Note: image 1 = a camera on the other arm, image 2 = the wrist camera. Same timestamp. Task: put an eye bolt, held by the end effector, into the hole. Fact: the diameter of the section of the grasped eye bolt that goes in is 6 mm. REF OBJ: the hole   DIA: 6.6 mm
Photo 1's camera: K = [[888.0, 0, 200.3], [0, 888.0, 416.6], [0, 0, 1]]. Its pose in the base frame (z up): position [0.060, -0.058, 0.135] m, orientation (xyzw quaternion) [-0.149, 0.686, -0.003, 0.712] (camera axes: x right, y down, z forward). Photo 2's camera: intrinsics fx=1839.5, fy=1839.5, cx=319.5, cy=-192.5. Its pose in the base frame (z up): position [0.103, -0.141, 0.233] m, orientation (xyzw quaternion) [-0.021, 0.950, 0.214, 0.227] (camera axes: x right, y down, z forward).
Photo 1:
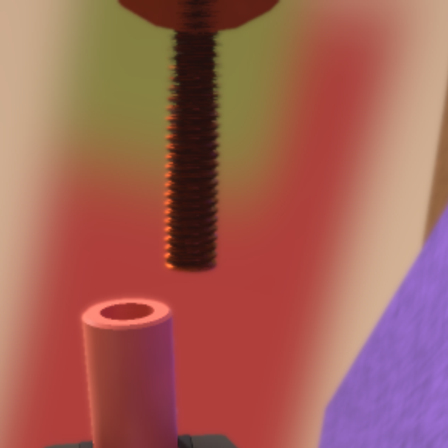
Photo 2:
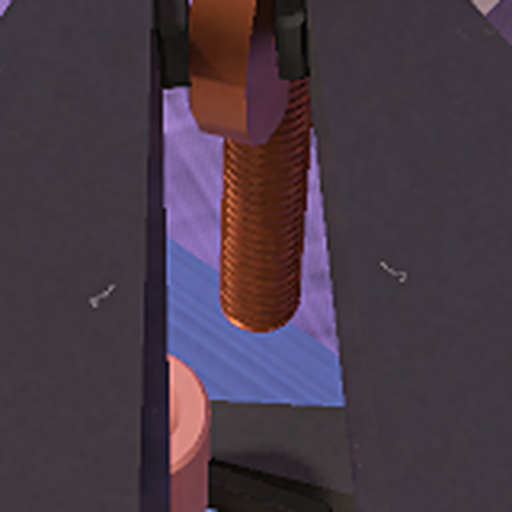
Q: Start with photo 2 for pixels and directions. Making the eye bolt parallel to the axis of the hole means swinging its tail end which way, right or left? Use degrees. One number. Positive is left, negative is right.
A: -0.3
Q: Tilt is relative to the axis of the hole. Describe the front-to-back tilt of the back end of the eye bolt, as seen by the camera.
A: Leaning away from the camera
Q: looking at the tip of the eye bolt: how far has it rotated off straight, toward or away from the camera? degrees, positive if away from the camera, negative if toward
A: -3.3°
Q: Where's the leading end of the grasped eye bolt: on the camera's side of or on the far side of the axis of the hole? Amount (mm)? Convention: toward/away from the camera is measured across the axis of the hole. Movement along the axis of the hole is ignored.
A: 4.9 mm to the far side
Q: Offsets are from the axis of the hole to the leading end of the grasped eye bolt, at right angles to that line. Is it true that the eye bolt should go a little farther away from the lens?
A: No
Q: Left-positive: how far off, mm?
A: -8.7 mm
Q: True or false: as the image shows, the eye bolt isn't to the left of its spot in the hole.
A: True
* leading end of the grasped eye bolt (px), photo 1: (190, 266)
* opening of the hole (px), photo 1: (127, 311)
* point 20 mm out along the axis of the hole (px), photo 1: (115, 137)
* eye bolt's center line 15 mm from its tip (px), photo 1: (193, 123)
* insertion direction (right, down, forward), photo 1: [0.03, 0.91, 0.42]
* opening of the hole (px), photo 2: (136, 410)
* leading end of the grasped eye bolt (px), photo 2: (259, 300)
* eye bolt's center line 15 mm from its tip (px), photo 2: (266, 164)
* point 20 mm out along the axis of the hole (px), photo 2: (134, 251)
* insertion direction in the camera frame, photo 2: [-0.06, 0.74, 0.67]
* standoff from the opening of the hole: 6.9 mm
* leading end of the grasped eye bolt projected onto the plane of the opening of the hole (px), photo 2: (255, 352)
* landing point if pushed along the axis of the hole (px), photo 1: (192, 326)
